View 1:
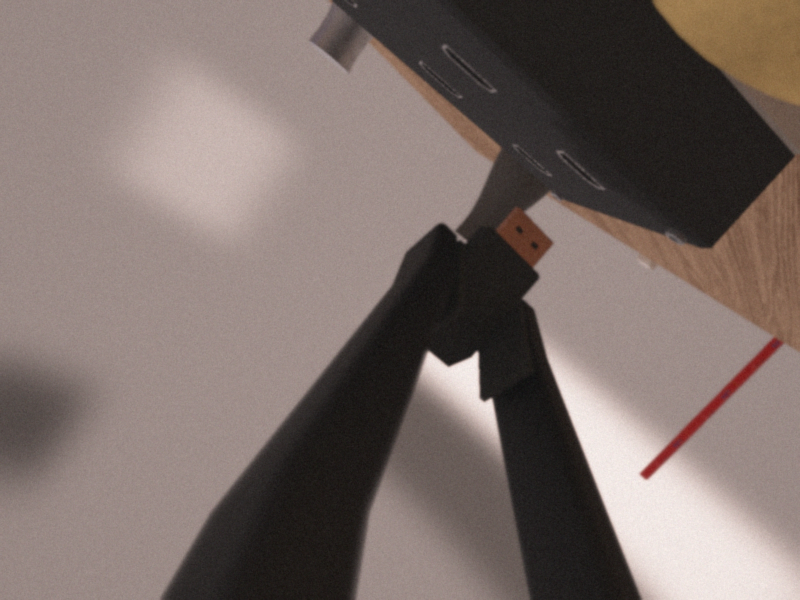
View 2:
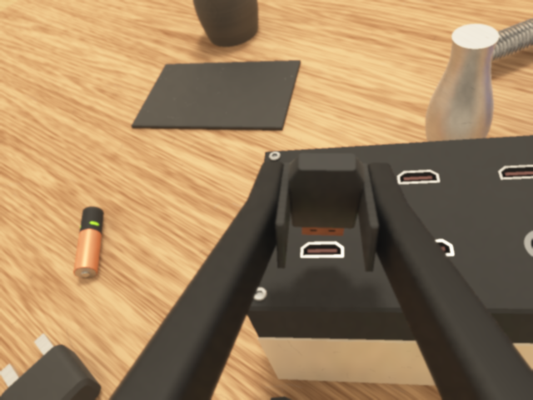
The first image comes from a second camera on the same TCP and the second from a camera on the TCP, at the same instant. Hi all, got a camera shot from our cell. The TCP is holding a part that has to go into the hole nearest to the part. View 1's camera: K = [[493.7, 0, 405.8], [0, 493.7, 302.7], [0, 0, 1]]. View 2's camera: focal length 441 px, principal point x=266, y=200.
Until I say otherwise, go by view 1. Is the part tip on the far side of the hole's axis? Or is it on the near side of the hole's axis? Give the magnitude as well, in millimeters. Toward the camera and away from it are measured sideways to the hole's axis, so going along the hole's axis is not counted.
near side, 3.7 mm
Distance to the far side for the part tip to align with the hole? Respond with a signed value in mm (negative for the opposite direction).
3.7
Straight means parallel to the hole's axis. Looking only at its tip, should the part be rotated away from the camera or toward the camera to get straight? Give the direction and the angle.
Toward the camera, 12°
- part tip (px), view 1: x=533, y=224
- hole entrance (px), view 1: x=579, y=169
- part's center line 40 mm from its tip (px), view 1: x=435, y=339
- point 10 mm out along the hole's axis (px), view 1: x=554, y=200
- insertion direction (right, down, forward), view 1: [0.60, -0.77, -0.20]
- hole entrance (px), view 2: x=322, y=249
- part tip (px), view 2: x=322, y=229
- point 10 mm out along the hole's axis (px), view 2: x=319, y=235
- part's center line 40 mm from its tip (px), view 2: x=326, y=168
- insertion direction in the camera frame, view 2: [0.18, 0.61, 0.77]
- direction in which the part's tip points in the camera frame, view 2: [0.09, 0.47, 0.88]
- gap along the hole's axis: 18.5 mm
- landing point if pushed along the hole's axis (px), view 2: x=326, y=256
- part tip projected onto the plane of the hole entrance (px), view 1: x=580, y=167
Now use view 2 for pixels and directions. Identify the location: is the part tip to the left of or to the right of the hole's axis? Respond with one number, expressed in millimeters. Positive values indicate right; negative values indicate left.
1.3
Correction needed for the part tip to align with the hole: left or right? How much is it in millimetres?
left, 1.3 mm
